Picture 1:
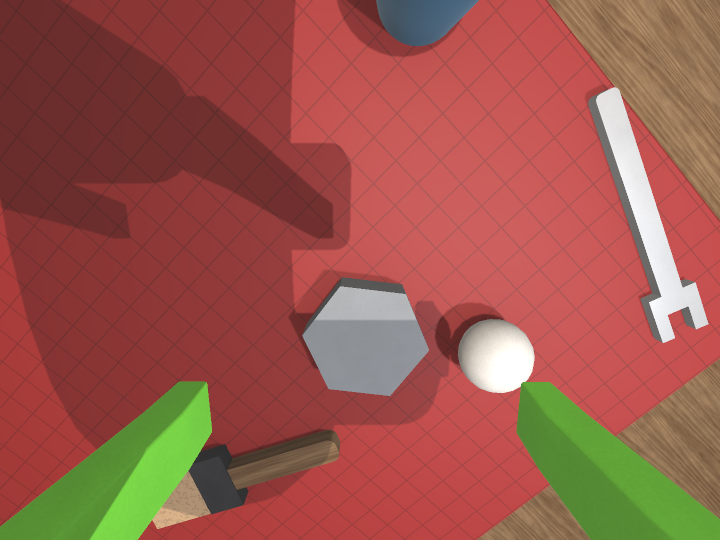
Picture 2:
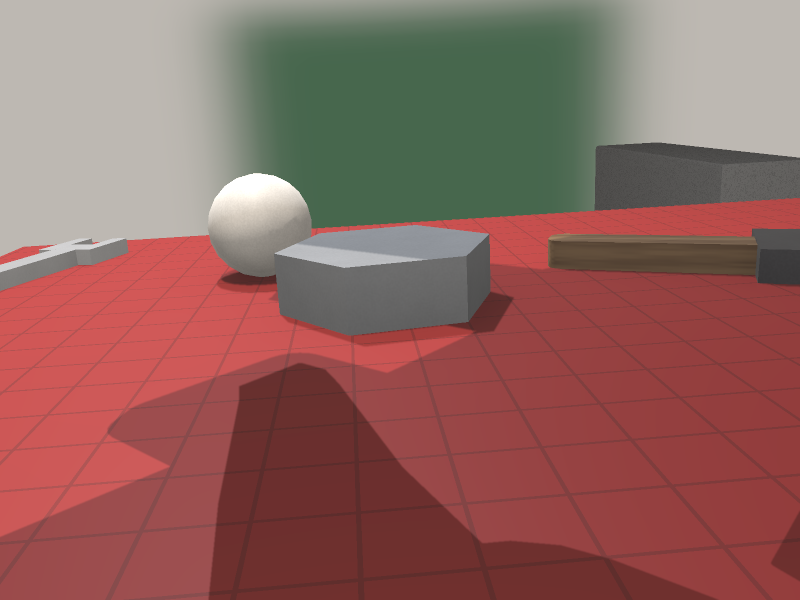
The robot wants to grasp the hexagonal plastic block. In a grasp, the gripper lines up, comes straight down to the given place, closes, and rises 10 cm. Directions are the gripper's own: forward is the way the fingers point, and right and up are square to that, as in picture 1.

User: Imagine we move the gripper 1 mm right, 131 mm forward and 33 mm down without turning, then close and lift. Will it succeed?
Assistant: Yes.

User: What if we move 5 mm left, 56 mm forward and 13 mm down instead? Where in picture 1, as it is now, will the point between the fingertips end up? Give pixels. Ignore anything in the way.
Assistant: (351, 362)

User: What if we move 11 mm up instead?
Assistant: (363, 373)

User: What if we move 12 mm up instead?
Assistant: (363, 372)

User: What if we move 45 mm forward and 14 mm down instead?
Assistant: (363, 376)

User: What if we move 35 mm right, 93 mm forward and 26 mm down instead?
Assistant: (425, 352)

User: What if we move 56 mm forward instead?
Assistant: (363, 335)
